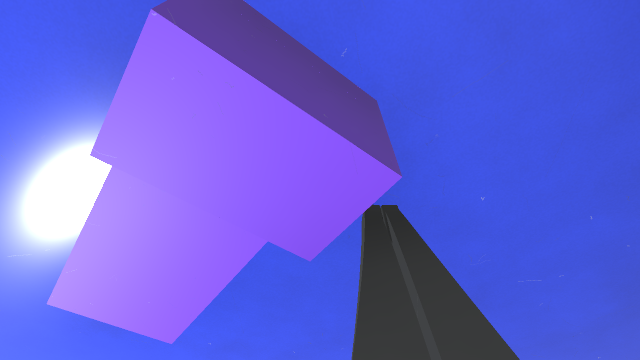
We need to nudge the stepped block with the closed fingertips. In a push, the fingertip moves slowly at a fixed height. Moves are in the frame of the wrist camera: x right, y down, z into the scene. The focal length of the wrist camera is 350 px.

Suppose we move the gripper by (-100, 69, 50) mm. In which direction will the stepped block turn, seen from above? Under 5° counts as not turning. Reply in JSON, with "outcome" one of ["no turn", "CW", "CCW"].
{"outcome": "no turn"}

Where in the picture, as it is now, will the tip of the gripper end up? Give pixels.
(159, 344)

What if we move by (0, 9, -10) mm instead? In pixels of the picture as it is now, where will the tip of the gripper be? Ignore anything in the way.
(384, 247)

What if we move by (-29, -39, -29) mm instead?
(287, 80)

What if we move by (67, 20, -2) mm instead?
(573, 273)

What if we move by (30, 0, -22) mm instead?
(496, 222)
